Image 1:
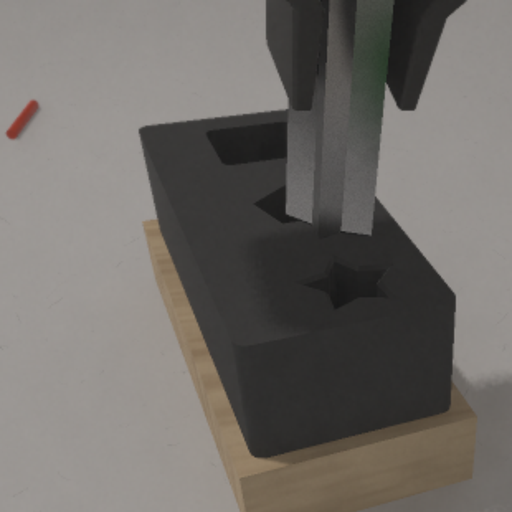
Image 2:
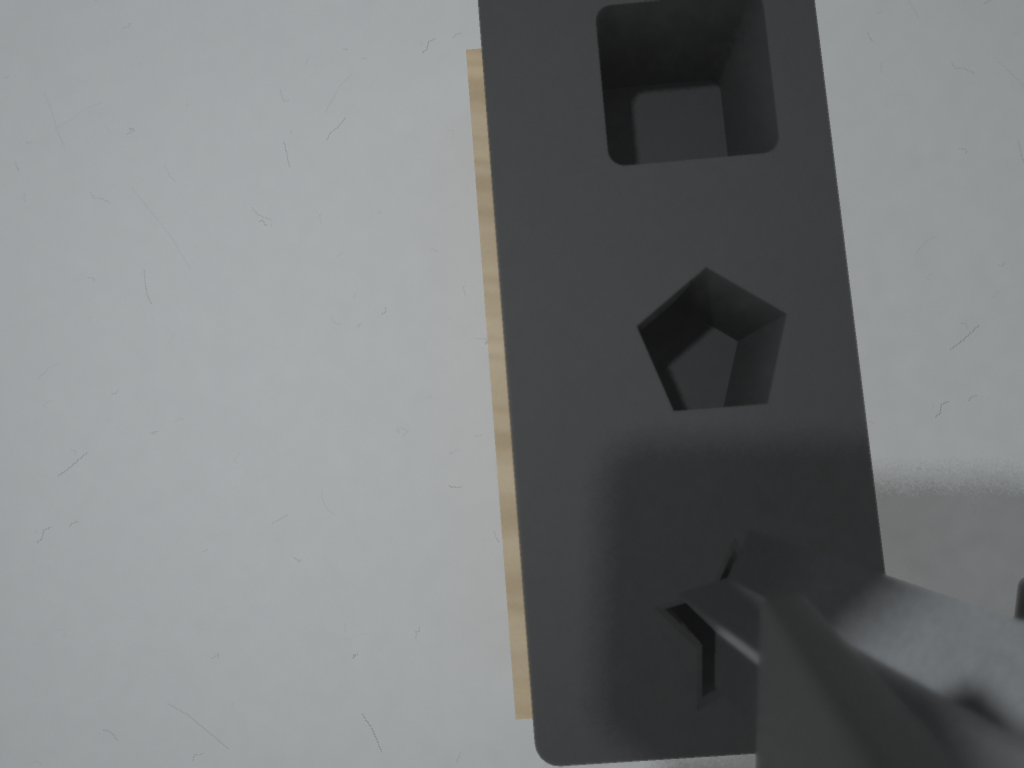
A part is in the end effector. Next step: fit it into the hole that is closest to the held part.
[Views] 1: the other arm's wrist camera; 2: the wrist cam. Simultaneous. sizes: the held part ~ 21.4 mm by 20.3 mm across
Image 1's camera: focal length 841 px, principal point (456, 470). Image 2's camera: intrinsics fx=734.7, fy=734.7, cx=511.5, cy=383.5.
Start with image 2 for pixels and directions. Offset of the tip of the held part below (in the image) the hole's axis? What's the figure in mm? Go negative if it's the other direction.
-5.6

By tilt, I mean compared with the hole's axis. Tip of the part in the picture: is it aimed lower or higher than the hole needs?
higher

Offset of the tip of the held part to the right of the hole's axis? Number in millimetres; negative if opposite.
-2.2

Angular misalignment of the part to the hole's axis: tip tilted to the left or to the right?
Left
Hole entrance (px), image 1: (349, 281)
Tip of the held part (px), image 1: (332, 222)
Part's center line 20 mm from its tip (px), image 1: (337, 142)
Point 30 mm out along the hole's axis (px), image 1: (344, 164)
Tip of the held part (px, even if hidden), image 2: (753, 610)
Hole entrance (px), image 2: (743, 630)
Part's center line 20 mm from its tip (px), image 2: (825, 655)
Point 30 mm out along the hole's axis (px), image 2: (817, 693)
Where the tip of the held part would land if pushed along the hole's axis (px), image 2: (728, 592)
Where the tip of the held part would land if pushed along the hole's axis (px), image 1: (335, 271)

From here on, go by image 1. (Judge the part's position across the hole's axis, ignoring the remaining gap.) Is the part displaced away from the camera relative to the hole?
Yes

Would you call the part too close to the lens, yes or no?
No
